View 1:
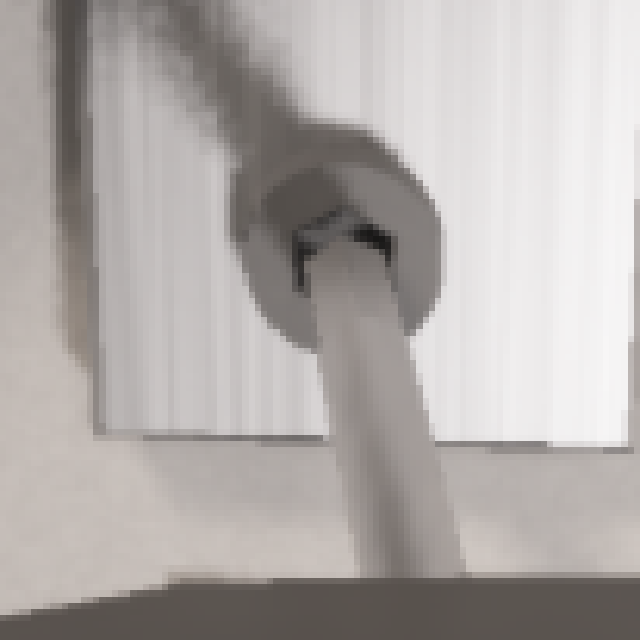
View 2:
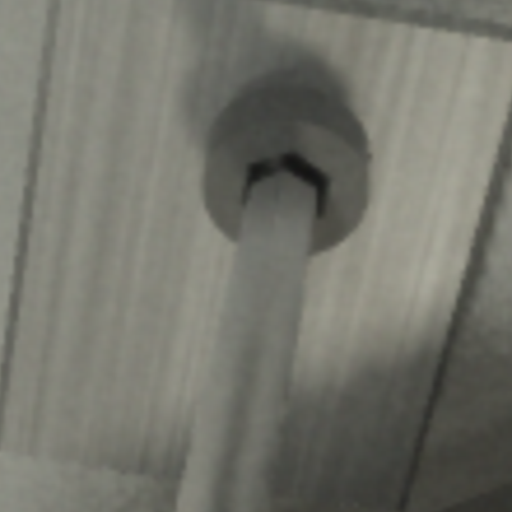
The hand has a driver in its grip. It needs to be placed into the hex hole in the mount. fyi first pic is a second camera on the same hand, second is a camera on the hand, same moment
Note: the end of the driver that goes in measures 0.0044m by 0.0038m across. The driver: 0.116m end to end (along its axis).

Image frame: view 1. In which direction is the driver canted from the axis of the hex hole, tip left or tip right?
left
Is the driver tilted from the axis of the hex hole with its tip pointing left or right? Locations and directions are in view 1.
left
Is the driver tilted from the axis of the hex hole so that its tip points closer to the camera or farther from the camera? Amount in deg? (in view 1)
5 deg closer
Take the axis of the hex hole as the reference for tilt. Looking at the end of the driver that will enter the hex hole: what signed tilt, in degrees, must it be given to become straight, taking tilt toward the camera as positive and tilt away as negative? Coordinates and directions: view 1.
-5°
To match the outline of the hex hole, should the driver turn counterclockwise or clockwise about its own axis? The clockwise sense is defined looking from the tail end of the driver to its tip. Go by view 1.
clockwise
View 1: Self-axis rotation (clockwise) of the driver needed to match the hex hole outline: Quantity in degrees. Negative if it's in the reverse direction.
9
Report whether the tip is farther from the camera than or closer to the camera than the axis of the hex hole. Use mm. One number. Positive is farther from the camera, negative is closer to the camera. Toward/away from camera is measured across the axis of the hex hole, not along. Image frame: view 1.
0
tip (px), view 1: (346, 276)
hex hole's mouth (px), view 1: (344, 263)
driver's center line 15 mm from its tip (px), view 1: (375, 408)
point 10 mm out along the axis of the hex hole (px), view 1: (343, 328)
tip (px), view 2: (284, 201)
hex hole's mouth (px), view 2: (285, 190)
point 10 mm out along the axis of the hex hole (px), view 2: (280, 297)
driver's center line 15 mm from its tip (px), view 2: (256, 341)
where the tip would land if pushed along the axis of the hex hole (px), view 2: (284, 187)
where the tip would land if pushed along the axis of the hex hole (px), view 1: (346, 267)
